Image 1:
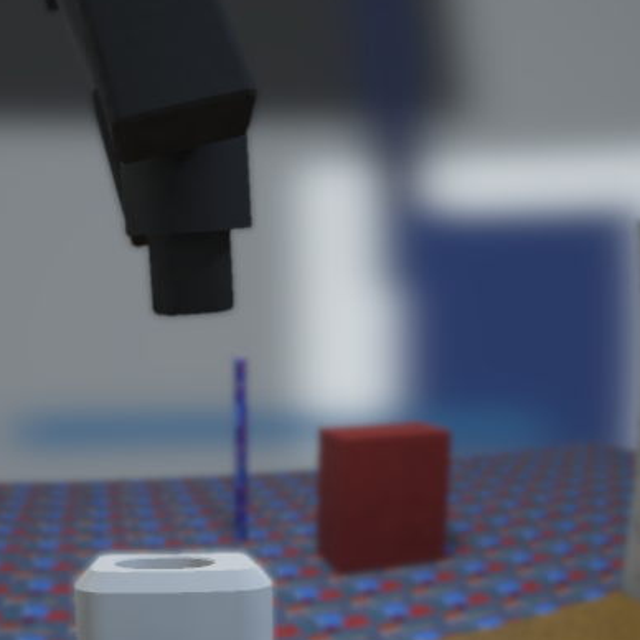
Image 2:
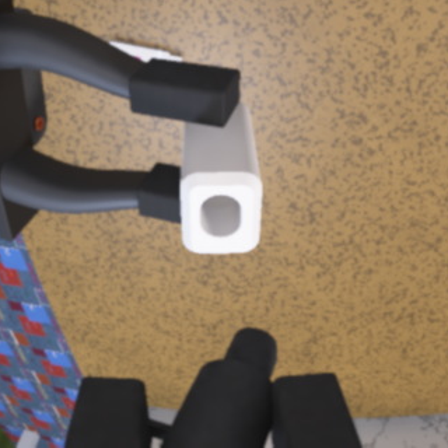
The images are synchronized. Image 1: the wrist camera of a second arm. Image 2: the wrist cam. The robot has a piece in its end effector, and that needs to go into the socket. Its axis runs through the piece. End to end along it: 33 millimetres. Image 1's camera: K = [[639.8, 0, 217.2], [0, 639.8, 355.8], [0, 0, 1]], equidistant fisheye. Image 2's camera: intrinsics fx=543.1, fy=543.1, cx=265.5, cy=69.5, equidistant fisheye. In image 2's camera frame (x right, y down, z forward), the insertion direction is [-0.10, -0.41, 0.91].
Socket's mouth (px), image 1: (164, 562)
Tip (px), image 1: (193, 310)
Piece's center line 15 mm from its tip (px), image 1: (187, 196)
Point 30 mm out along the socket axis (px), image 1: (160, 316)
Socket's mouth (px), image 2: (220, 217)
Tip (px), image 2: (256, 347)
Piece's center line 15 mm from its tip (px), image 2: (229, 412)
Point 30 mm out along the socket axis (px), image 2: (227, 325)
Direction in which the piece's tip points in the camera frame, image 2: [0.27, -0.32, 0.91]
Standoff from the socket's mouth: 31.9 mm
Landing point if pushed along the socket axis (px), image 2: (243, 231)
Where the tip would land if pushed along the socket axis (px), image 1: (197, 555)

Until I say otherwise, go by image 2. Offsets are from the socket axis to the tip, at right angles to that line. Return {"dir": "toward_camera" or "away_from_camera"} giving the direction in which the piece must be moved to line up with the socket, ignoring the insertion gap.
{"dir": "toward_camera"}

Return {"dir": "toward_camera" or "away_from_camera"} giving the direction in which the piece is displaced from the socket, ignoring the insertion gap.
{"dir": "away_from_camera"}

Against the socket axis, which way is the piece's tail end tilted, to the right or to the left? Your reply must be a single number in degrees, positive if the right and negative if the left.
-21.3

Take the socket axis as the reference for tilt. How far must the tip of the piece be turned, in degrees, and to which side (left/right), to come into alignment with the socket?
21.3 degrees, left

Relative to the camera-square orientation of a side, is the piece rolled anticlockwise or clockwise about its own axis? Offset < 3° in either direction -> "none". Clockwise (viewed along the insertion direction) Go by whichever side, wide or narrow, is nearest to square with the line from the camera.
Anticlockwise

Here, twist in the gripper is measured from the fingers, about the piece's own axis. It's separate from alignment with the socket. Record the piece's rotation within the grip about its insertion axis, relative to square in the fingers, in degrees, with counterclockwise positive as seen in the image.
+2.5°

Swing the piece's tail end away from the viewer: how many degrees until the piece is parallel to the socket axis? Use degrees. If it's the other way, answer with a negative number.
5.6

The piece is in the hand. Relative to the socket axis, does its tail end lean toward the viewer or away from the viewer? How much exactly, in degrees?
5.6° toward

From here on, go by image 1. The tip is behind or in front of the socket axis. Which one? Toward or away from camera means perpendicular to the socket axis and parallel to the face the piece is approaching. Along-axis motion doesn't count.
Behind

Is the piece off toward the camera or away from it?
away
